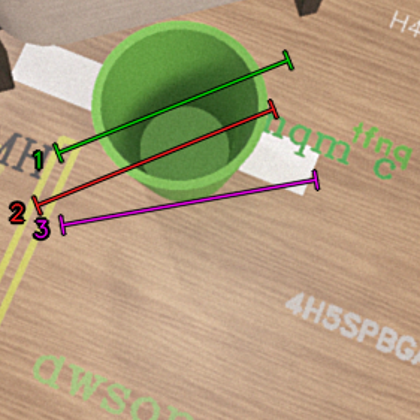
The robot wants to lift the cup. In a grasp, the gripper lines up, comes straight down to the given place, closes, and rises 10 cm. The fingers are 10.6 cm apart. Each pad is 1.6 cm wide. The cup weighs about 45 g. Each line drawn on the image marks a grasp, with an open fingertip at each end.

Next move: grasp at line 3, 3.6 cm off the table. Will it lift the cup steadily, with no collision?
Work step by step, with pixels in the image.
Open fingertips: (62, 225) and (316, 179)
Way in: clear.
The fingers overlap it by 3.7 cm from their tips.
They meet a corner or a slope.
That's too steep for friction to hold.
Answer: No.
